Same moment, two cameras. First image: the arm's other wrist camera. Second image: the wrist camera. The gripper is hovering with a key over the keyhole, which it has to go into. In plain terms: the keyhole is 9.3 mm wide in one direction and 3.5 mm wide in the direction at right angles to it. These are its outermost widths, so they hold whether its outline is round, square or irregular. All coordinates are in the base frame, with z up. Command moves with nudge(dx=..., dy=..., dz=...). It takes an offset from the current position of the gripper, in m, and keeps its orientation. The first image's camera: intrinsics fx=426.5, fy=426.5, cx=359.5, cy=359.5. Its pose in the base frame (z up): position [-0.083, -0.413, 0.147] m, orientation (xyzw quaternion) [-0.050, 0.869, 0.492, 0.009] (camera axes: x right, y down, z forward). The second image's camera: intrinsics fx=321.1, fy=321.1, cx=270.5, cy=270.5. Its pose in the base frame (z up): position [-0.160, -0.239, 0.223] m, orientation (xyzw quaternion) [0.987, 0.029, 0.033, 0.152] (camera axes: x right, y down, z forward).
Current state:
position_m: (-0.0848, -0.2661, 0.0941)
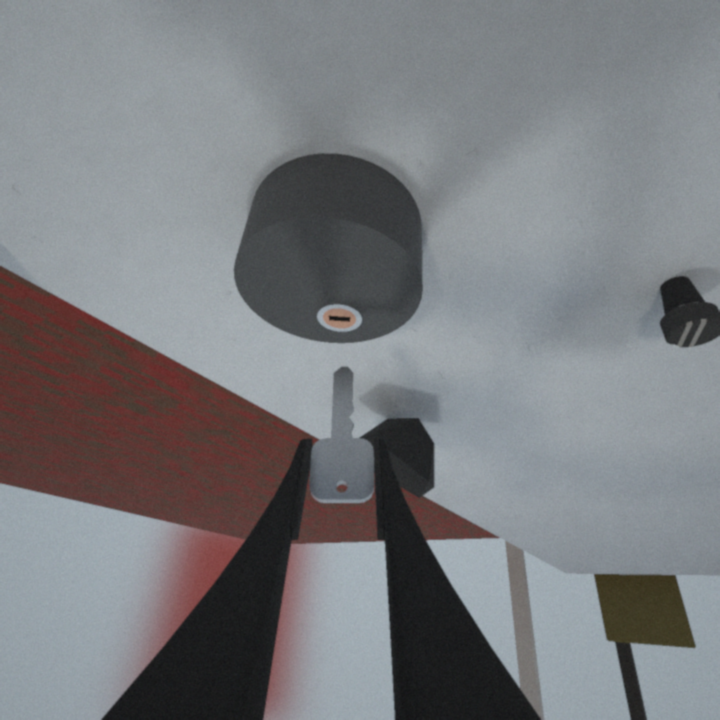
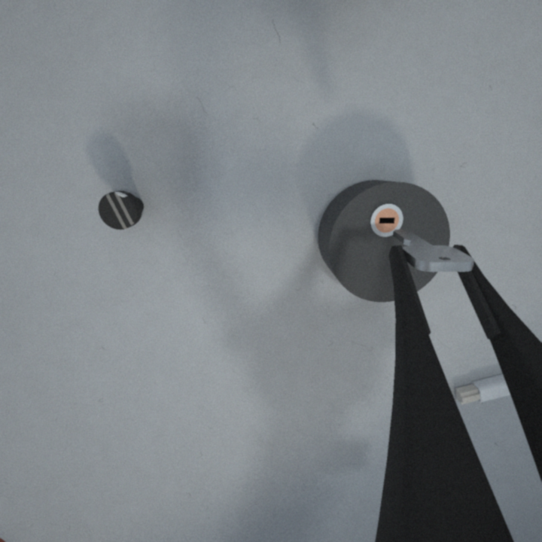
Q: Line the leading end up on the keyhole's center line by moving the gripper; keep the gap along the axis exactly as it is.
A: nudge(dx=0.0043, dy=0.0022, dz=0.0000)
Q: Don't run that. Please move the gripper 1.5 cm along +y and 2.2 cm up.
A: nudge(dx=0.0000, dy=0.0150, dz=0.0220)
